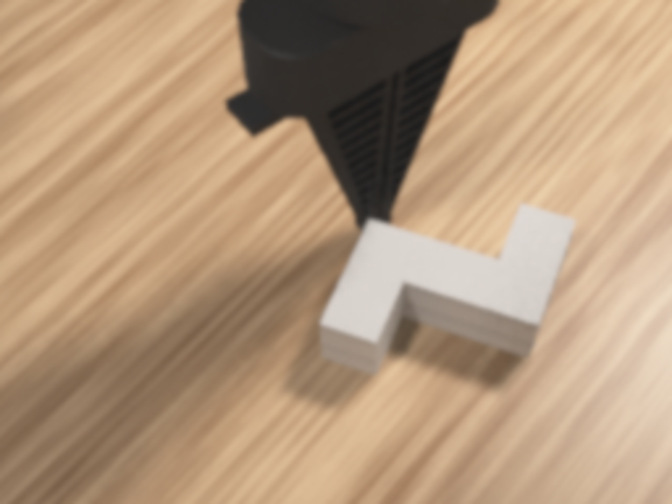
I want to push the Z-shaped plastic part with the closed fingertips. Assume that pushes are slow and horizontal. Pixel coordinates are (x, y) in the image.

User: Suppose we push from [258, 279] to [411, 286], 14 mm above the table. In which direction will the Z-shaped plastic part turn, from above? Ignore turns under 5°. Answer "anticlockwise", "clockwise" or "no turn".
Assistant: no turn
